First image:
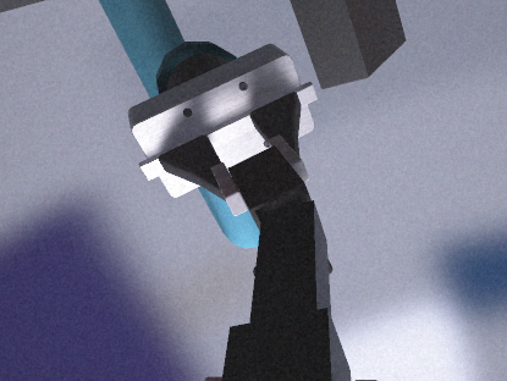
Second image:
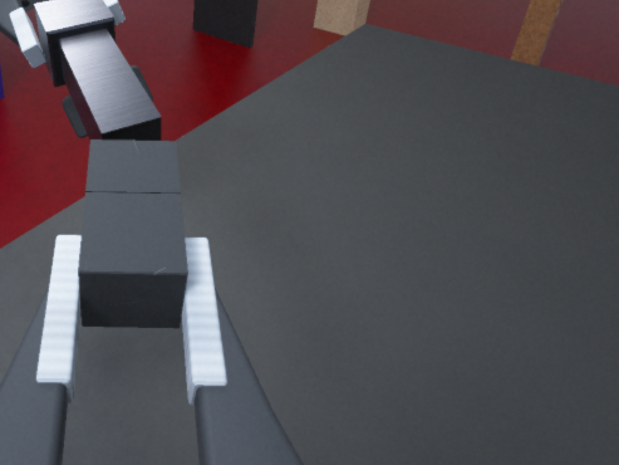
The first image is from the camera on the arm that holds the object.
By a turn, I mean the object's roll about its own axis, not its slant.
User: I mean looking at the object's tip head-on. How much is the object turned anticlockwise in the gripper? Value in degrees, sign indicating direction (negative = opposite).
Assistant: -18.2

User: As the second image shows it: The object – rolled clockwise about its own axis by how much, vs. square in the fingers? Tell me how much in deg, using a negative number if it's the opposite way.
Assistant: 18.2
